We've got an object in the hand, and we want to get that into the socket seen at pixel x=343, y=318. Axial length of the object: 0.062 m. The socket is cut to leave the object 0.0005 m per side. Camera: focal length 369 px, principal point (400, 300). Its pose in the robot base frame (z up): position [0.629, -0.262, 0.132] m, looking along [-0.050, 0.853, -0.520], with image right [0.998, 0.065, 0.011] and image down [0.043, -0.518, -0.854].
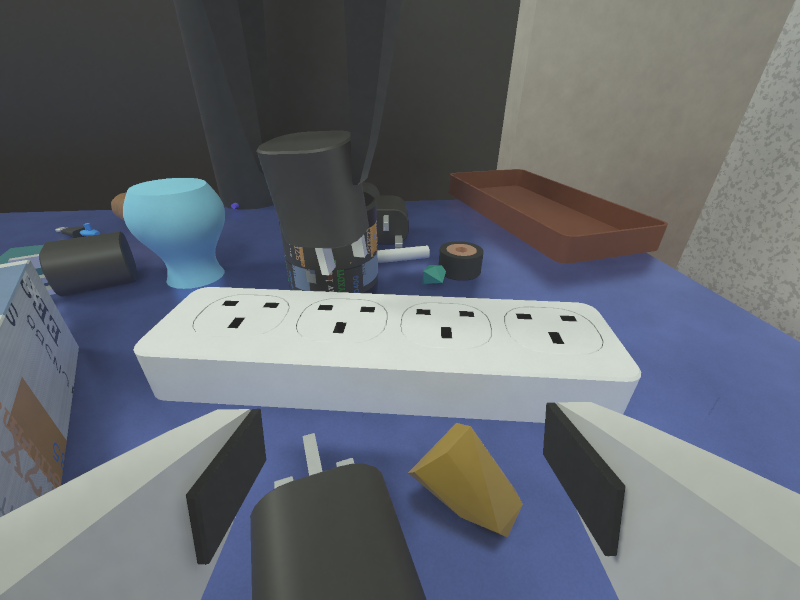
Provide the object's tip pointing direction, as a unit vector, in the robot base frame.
[0.11, 0.10, -0.99]

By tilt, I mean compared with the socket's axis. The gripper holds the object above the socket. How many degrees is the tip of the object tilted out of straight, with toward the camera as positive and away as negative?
-4°

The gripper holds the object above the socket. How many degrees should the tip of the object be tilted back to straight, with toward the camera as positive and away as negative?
+4°

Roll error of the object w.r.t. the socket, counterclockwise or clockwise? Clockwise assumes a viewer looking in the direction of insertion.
clockwise

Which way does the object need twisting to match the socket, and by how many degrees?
Counterclockwise, 13°

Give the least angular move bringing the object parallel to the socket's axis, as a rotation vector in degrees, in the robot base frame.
[-6, 6, 0]

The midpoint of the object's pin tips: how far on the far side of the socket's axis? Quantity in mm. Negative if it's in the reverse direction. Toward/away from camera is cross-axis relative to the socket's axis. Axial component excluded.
+26

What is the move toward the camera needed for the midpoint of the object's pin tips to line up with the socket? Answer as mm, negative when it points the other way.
+26

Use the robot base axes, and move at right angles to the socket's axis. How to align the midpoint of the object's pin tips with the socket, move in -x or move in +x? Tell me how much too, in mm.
+x, 8 mm

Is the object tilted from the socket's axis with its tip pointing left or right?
right

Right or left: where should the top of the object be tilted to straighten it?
right

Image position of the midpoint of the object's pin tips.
(335, 263)

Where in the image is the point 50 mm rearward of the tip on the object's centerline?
(312, 168)

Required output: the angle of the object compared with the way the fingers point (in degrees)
11 degrees

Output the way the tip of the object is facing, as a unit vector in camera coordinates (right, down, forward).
[0.10, 0.80, 0.60]

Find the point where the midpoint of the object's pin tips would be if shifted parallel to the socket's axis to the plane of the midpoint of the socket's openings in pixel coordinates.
(337, 293)
